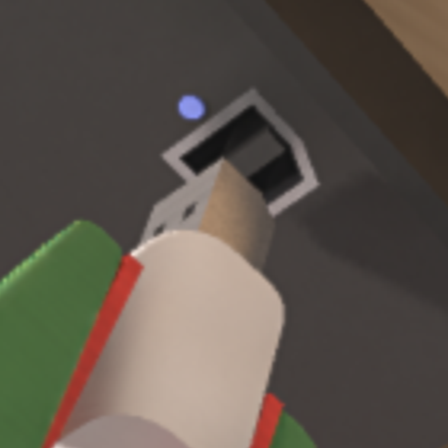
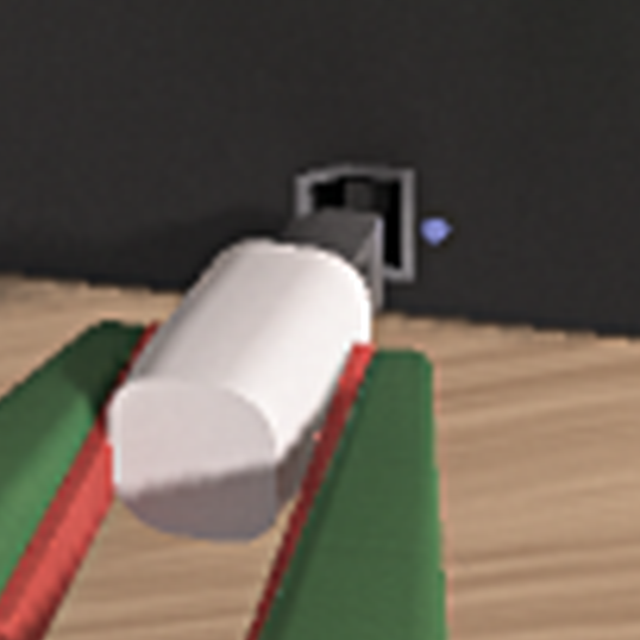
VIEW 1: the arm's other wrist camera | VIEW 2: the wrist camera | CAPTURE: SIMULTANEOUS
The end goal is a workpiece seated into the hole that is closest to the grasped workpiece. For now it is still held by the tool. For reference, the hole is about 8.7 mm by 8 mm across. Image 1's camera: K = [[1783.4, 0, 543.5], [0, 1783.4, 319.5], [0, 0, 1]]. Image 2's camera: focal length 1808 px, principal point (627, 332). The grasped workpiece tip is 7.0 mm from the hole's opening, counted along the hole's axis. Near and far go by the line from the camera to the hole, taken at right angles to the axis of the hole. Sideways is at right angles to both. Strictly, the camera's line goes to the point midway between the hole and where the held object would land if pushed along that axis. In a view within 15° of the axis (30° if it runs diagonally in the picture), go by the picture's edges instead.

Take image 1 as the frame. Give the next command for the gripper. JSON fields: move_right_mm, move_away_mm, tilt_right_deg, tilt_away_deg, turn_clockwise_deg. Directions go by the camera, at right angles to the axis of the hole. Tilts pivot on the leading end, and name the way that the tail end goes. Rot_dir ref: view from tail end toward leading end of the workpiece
{"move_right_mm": 0.4, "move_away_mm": -0.8, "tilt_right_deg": -4, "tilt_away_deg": -6, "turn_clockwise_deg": 0}
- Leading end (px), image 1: (221, 210)
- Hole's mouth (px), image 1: (247, 164)
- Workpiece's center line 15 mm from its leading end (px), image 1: (181, 326)
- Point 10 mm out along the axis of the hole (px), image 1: (221, 222)
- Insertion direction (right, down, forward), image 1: [0.07, -0.54, 0.84]
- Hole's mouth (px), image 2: (356, 220)
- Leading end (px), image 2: (339, 252)
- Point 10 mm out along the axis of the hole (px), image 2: (332, 280)
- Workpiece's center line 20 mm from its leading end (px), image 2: (256, 372)
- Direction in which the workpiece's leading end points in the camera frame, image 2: [0.16, -0.47, 0.87]
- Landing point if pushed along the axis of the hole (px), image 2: (356, 211)
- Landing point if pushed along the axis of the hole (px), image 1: (239, 170)
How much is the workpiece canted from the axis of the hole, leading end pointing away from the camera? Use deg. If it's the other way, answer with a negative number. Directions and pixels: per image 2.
2
